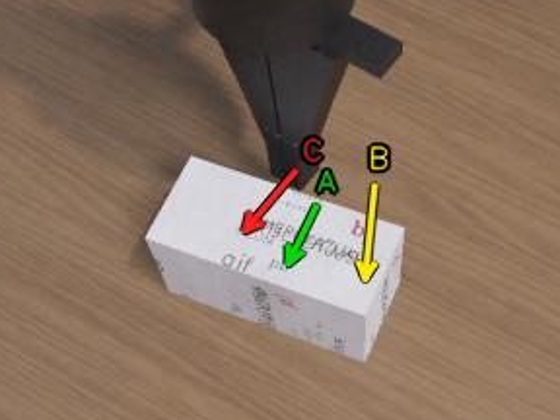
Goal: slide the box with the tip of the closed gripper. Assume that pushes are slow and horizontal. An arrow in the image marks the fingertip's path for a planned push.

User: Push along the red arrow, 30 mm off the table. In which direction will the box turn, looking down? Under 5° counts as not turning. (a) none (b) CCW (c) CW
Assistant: b
